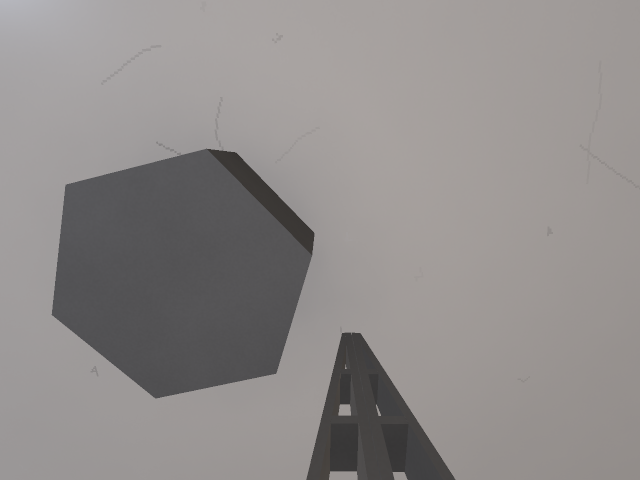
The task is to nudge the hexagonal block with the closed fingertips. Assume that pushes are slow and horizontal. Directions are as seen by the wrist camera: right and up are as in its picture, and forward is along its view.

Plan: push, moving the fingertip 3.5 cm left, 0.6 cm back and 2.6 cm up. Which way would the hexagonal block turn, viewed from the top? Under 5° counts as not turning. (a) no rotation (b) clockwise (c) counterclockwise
c

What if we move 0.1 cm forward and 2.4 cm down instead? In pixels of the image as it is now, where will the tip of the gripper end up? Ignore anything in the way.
(350, 408)
